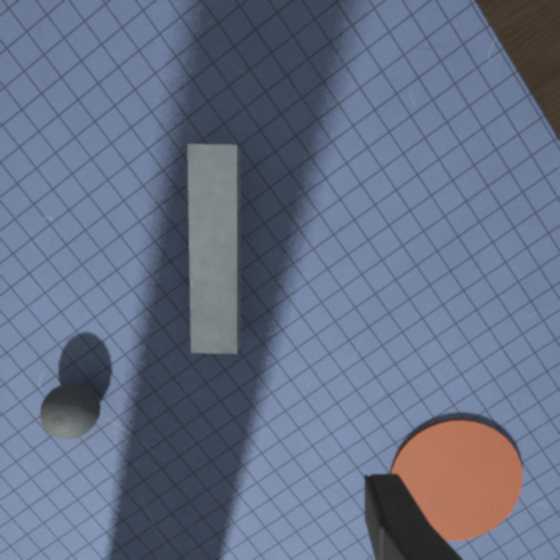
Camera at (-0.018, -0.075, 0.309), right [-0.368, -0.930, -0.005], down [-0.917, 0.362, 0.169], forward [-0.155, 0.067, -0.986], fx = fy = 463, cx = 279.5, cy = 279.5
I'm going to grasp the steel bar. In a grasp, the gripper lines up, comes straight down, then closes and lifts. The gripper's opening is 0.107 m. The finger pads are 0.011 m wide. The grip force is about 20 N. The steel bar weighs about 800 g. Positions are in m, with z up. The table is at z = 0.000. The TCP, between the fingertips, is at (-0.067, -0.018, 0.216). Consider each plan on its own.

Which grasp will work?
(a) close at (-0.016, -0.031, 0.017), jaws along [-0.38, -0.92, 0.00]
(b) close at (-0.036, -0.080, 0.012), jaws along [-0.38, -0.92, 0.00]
(a)

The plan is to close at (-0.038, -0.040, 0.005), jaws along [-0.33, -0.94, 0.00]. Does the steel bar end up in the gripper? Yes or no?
Yes

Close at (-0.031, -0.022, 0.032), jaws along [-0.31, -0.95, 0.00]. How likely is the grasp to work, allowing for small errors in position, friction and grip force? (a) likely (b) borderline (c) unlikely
c

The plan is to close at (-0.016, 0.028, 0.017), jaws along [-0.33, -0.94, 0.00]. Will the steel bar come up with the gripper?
No

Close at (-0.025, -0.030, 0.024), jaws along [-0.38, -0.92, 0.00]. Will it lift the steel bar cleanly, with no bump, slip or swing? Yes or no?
Yes

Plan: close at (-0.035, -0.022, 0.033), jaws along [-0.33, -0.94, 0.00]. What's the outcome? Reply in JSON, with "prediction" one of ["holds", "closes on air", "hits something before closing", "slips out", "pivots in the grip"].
{"prediction": "closes on air"}
